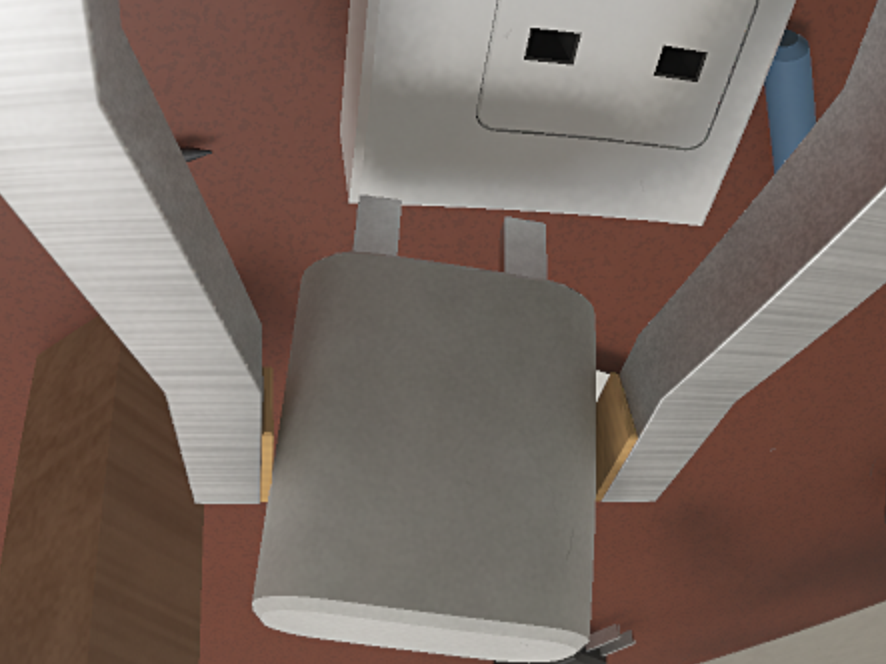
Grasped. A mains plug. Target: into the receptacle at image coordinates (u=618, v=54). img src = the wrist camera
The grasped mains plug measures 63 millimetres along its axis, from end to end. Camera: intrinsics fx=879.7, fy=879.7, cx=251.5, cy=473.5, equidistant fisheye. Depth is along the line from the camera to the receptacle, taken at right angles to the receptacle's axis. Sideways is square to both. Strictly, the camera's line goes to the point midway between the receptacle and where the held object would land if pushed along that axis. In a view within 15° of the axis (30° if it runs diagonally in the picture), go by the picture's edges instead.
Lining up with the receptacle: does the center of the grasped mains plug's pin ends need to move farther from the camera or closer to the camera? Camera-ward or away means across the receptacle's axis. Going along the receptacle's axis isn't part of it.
closer
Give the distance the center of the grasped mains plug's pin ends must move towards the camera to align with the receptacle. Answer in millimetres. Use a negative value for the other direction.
5.3
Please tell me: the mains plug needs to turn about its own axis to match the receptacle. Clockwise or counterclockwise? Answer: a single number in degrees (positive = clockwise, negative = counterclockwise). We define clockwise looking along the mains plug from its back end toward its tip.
0
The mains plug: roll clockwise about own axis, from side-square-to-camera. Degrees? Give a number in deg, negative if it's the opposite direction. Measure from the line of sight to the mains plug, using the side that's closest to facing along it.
9
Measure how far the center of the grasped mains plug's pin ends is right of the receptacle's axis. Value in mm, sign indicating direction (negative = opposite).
-33.6
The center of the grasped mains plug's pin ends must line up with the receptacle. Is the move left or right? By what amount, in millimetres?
right, 33.6 mm
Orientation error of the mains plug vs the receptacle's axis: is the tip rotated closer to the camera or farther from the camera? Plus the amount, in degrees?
closer, 8°
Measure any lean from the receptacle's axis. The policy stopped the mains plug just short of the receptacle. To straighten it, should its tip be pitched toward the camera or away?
Its tip should be pitched away from the camera.
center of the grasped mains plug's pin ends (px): (451, 213)
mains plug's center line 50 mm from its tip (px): (429, 535)
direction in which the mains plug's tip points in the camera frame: [0.15, -0.94, 0.32]
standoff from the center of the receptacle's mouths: 15.9 mm
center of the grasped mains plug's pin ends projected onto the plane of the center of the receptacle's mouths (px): (436, 151)
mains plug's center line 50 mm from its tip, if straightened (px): (512, 498)
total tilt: 17°
